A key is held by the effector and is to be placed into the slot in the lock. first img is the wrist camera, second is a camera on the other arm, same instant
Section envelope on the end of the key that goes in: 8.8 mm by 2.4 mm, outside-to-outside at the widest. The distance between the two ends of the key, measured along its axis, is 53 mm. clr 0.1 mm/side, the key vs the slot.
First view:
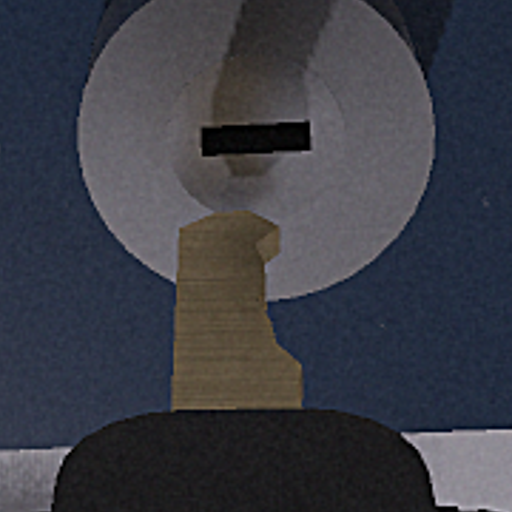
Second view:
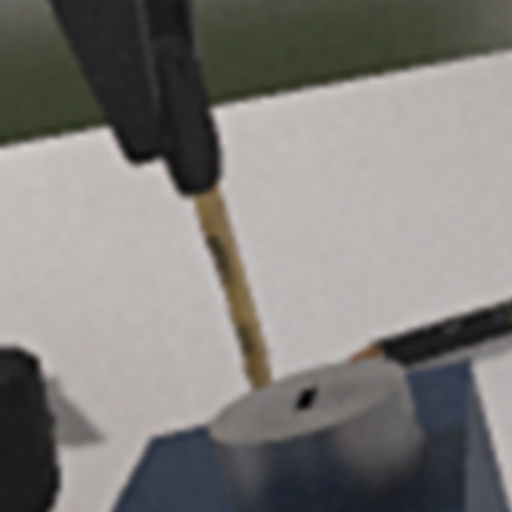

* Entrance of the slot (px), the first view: (255, 138)
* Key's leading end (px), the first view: (233, 224)
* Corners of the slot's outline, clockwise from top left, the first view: (199, 126), (310, 121), (311, 150), (201, 156)
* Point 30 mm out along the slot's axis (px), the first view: (267, 316)
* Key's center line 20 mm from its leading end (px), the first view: (237, 348)
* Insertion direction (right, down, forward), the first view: [0.03, -0.24, 0.97]
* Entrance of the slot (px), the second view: (306, 399)
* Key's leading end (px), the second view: (262, 385)
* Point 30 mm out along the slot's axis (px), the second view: (250, 204)
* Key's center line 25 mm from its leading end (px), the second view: (215, 225)
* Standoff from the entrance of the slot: 3.0 mm
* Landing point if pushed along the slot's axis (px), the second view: (267, 404)
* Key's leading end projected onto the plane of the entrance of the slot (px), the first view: (233, 208)

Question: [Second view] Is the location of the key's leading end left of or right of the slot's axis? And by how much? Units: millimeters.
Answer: 5.6 mm left

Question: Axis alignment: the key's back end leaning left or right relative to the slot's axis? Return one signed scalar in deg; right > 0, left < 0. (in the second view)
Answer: 0

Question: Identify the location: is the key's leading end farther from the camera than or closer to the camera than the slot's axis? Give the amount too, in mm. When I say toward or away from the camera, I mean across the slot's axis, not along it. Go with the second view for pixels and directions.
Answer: 3.4 mm farther

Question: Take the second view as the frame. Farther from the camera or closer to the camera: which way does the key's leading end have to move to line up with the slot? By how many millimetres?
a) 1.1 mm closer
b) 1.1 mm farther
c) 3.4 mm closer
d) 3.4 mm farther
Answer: c
